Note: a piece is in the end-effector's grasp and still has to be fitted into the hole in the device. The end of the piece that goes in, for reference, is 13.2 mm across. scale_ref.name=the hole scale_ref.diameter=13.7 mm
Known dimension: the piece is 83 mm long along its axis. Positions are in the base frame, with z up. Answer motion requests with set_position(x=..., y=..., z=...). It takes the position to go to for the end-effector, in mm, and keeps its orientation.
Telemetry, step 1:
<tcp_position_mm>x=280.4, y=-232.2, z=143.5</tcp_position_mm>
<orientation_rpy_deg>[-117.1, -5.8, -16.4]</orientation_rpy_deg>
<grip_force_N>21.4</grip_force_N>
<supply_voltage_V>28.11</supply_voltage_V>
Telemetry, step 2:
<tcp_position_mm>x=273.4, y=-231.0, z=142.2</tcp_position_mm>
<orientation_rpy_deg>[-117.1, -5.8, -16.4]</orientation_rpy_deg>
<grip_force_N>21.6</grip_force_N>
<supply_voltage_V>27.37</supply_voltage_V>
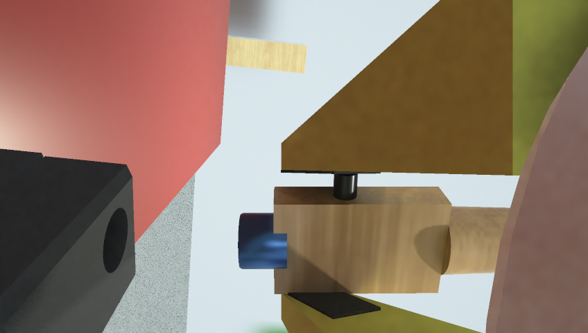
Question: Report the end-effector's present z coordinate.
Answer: 142.2 mm

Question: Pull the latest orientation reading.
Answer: [-117.1, -5.8, -16.4]
